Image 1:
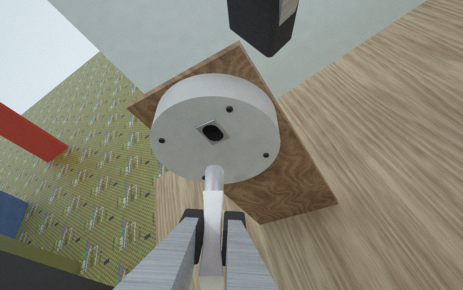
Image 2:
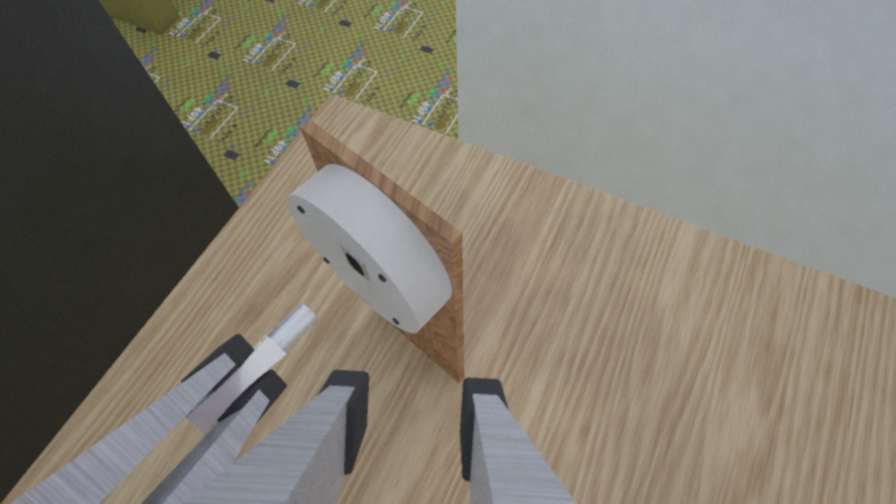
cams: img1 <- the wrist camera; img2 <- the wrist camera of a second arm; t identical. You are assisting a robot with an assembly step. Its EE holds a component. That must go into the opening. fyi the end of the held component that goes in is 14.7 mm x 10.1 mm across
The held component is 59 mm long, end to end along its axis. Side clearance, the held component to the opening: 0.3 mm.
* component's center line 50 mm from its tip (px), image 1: (212, 262)
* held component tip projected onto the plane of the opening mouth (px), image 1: (216, 137)
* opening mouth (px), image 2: (354, 264)
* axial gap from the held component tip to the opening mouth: 27 mm
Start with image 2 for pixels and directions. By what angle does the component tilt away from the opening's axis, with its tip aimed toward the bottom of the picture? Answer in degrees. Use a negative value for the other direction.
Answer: -1.3
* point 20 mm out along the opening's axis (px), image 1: (211, 158)
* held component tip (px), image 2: (309, 311)
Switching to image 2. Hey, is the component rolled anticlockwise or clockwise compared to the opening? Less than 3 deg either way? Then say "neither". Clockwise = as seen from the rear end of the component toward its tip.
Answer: clockwise
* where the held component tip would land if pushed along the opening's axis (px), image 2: (356, 268)
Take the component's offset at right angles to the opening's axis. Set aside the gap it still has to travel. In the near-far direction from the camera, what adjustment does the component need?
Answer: Move it nearer the camera.
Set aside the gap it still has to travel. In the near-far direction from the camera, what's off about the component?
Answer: It's too far from the camera.
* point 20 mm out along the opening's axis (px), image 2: (320, 296)
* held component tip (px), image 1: (214, 172)
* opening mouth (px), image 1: (213, 133)
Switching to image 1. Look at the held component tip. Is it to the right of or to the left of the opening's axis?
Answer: right
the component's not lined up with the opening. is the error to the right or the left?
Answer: to the right
